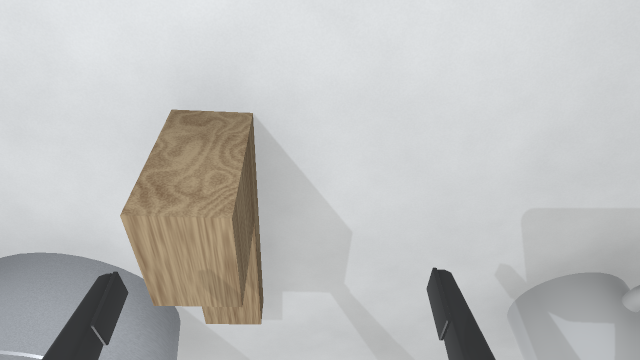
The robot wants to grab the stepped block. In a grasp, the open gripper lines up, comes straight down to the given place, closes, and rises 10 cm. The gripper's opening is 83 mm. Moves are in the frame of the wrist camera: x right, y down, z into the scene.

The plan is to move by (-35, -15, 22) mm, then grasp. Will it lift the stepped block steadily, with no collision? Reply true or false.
true

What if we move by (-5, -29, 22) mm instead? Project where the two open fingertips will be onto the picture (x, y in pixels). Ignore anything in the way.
(142, 175) and (396, 173)
